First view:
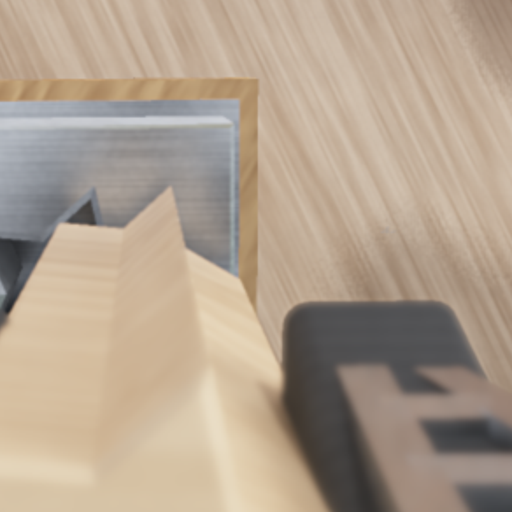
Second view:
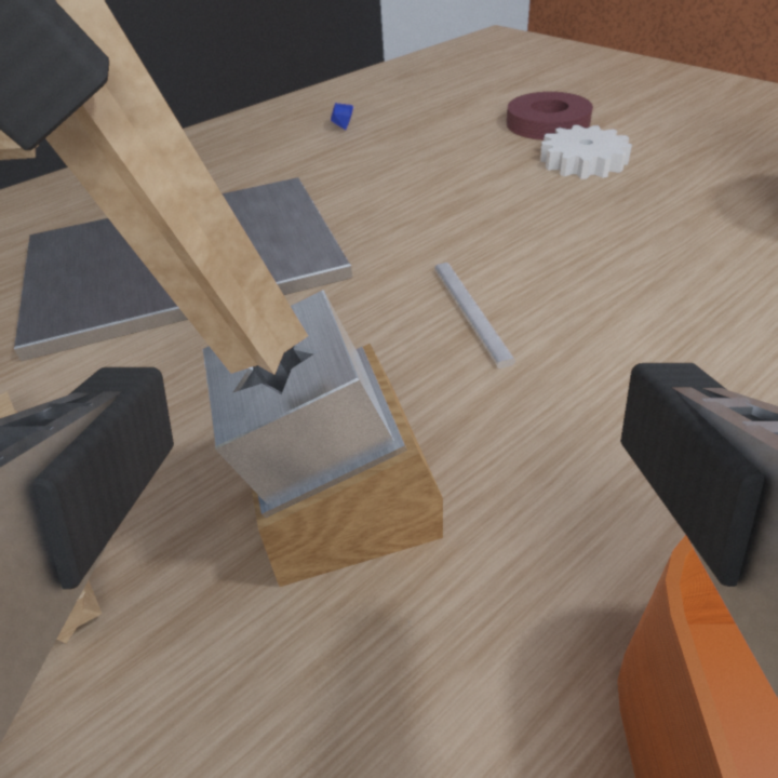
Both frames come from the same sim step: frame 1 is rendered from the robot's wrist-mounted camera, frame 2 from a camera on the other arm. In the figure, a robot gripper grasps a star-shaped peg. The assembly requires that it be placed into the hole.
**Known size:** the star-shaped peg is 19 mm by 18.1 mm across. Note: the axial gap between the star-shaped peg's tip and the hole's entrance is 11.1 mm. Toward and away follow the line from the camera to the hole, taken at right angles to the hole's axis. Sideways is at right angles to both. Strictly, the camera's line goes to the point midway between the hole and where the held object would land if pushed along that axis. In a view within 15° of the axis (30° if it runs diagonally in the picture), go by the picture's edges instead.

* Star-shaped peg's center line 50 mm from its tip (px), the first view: (138, 371)
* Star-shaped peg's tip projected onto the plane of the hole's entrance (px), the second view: (290, 379)
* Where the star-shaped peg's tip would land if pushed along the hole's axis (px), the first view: (141, 266)
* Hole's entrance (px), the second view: (273, 362)
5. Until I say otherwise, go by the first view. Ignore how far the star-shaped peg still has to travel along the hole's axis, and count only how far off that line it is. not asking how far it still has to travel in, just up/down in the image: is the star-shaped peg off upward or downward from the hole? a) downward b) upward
b
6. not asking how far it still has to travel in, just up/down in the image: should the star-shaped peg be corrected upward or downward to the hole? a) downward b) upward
a
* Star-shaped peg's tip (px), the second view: (268, 348)
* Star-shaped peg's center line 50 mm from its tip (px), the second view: (129, 146)
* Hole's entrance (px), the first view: (60, 294)
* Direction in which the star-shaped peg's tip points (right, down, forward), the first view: [0.01, -0.18, 0.98]
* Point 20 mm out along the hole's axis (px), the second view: (232, 303)
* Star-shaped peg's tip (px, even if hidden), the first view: (140, 279)
